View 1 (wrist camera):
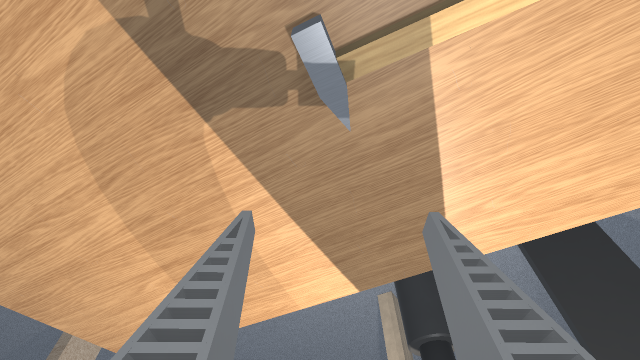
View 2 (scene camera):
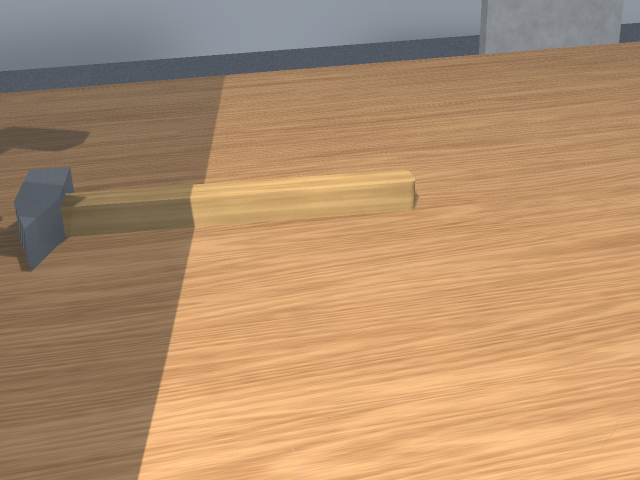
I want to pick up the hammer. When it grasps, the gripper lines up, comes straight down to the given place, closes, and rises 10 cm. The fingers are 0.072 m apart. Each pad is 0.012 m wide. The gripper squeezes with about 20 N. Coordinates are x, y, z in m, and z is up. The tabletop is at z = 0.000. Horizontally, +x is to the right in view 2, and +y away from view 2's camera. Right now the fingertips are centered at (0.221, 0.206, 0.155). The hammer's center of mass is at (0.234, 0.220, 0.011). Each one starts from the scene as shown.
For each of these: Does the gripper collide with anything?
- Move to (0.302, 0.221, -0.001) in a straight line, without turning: Yes.
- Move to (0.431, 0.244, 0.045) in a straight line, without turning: No.
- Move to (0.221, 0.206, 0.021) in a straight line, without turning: No.
